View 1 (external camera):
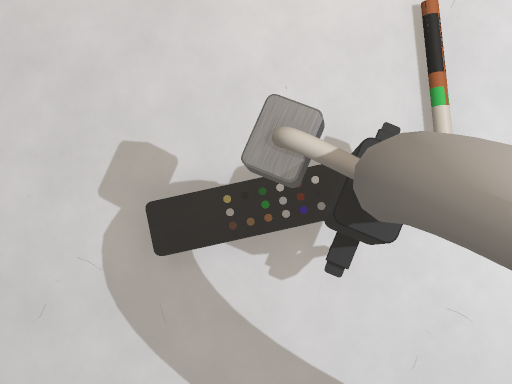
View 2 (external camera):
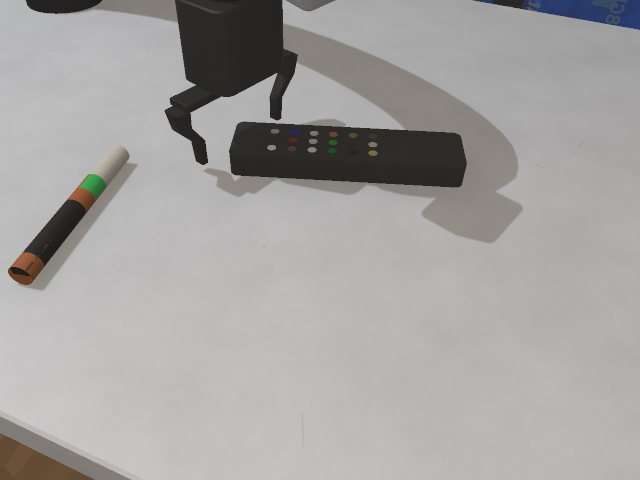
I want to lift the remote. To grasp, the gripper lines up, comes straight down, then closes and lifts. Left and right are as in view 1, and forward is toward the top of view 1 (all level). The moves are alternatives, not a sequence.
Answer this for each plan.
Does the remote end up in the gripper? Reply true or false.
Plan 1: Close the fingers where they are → false
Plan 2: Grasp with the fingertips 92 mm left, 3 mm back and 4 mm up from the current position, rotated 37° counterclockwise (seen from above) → true
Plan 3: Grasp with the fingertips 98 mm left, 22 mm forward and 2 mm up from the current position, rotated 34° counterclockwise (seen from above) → false
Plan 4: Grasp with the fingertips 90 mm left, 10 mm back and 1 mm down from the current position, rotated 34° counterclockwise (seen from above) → true
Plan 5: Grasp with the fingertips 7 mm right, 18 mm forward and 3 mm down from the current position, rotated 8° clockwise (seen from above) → false
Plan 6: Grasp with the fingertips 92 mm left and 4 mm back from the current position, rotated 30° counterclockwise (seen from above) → true
